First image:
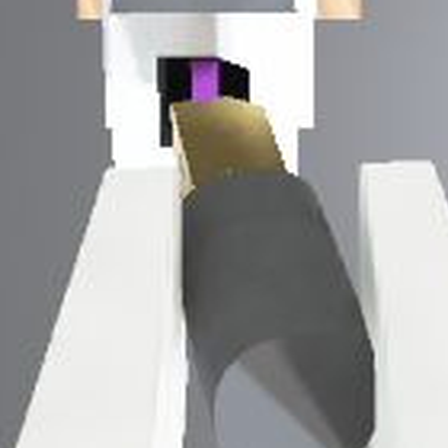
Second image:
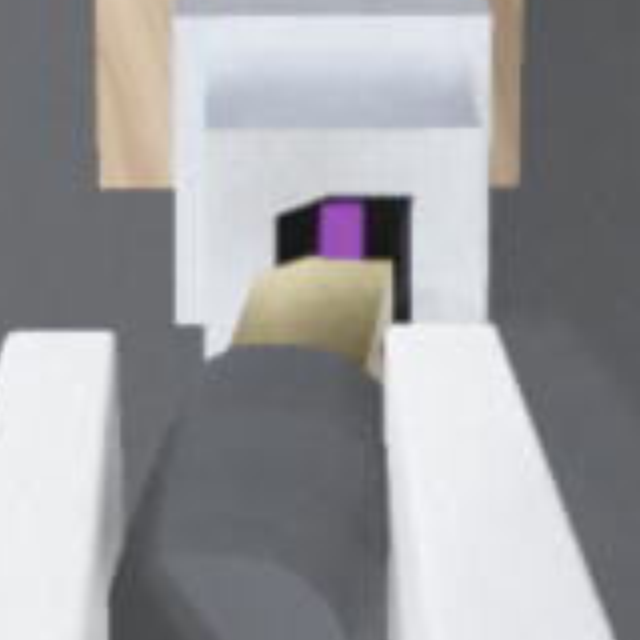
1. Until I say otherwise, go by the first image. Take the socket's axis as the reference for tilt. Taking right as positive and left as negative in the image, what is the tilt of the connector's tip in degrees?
-10°
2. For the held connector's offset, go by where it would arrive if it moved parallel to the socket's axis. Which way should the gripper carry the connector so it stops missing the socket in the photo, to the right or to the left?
It should carry it to the left.
